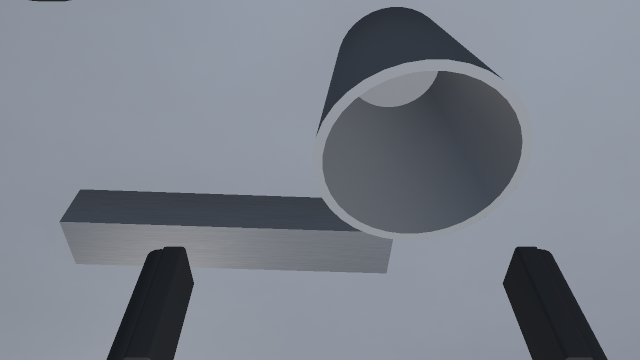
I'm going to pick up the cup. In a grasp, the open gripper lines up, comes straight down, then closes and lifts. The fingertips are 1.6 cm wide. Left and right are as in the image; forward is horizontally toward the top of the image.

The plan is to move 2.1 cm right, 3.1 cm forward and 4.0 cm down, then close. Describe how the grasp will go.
It's held firmly, and lifts cleanly.

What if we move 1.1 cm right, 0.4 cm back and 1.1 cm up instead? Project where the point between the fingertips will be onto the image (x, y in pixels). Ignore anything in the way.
(382, 298)

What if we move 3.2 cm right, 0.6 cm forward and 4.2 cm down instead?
(424, 176)

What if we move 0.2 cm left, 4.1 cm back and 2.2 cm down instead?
(337, 291)

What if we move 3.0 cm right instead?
(436, 265)

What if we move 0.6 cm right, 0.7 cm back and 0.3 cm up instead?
(365, 287)

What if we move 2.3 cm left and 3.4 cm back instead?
(287, 325)

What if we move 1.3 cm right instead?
(387, 265)
